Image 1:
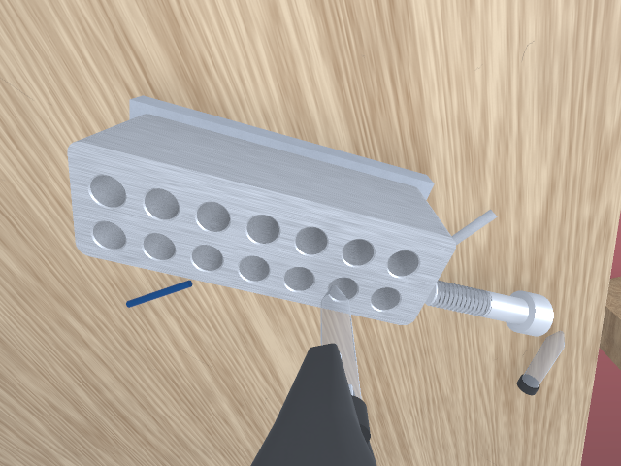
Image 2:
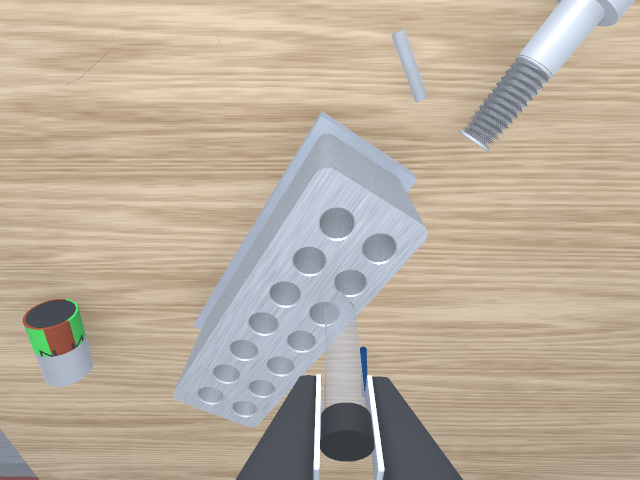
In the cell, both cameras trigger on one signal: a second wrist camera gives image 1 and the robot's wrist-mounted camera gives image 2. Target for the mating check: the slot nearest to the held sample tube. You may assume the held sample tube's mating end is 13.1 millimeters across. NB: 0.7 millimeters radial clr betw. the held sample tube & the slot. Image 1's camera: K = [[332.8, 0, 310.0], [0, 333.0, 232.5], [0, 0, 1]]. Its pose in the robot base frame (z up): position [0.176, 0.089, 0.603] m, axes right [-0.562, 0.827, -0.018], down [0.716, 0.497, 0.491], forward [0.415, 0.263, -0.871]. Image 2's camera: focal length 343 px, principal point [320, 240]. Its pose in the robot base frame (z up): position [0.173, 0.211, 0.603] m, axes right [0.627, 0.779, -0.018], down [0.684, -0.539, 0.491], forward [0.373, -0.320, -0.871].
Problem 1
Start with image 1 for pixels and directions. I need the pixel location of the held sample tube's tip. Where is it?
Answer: [333, 287]

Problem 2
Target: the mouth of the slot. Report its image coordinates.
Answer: [343, 290]

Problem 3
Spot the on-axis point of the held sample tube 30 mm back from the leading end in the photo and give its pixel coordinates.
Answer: [337, 335]

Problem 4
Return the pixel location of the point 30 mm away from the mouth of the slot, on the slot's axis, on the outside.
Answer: [347, 336]

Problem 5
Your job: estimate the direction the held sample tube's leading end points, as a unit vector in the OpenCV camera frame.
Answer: [0.02, -0.49, 0.87]

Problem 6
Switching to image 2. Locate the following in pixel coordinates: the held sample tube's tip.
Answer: [339, 293]

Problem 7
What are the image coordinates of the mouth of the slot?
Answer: [350, 283]

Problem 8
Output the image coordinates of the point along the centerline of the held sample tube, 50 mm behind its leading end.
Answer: [344, 387]

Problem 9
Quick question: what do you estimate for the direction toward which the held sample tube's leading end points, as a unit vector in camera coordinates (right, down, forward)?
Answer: [0.02, -0.49, 0.87]

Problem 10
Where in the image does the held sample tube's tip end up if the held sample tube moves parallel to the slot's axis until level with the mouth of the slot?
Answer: [339, 289]

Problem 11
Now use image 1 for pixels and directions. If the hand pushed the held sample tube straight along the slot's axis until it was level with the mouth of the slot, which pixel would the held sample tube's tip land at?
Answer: [333, 283]

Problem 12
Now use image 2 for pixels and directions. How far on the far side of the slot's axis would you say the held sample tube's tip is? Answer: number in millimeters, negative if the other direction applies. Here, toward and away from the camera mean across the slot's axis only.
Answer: 3.0

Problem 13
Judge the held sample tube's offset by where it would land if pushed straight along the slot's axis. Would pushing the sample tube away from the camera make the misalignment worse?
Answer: Yes

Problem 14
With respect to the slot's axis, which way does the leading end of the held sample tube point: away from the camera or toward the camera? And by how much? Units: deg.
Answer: 0.0°

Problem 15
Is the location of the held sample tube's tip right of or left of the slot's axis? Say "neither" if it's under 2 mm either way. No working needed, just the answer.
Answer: Left

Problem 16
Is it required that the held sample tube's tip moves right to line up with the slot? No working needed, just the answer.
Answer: Yes
